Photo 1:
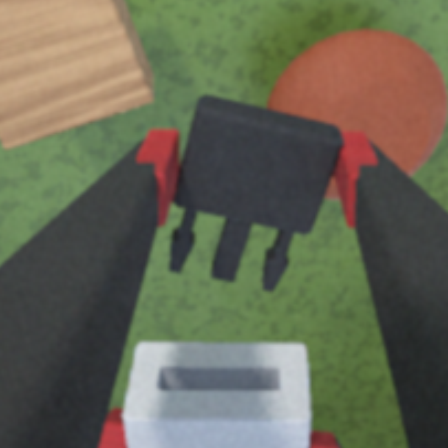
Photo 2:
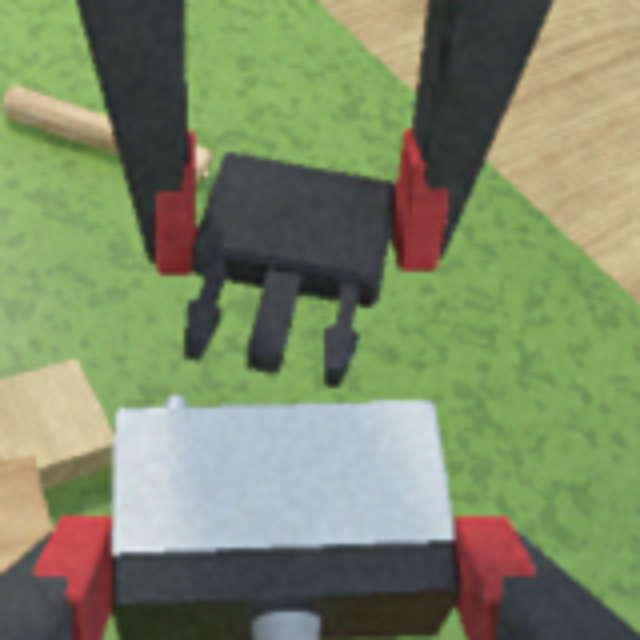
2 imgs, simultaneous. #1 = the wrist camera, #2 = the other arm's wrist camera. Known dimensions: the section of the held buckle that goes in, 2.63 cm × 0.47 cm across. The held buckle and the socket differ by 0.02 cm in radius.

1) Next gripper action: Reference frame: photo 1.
Swing the held buckle's back end 15° left and 6° toward the camera, pivoting on its tip. Shift the held buckle 1.3 mm left and 12.2 mm toward the camera. Then slide it straight in.
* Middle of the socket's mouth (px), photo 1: (219, 378)
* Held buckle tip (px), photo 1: (222, 274)
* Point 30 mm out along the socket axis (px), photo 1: (216, 283)
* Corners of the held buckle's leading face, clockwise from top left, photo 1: (171, 255), (273, 277), (273, 292), (168, 271)
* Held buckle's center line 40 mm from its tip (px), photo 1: (271, 120)
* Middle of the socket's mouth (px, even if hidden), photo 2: (273, 436)
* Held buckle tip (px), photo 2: (262, 364)
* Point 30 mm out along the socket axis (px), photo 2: (260, 248)
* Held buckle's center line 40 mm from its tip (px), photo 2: (308, 183)
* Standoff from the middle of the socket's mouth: 18.0 mm
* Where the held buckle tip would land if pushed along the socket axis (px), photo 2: (269, 477)
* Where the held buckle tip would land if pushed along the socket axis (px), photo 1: (223, 327)
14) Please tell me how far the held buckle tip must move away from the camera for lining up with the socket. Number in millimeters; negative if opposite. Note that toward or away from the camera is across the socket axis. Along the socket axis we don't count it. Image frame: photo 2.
-12.2
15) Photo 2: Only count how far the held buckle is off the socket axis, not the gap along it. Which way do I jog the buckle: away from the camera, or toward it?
toward
